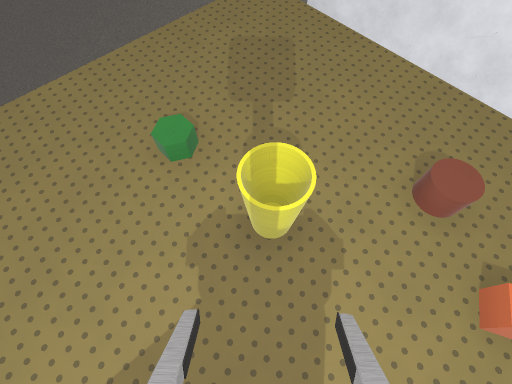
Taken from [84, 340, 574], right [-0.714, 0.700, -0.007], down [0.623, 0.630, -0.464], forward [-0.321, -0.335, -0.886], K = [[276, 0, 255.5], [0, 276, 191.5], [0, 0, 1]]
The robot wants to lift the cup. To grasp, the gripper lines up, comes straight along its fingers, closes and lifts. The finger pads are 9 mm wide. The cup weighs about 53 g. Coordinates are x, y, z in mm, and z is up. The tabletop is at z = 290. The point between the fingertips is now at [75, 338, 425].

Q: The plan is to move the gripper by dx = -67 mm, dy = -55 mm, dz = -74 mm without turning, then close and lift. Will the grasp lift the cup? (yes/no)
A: no

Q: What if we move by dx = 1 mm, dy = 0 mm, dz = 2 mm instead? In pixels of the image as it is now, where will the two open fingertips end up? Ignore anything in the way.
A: [197, 317] and [335, 320]

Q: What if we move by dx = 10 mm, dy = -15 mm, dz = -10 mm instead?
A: [171, 309] and [297, 313]

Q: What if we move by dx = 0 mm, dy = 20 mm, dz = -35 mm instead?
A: [232, 345] and [347, 349]

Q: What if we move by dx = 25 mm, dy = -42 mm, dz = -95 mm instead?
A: [165, 306] and [247, 308]
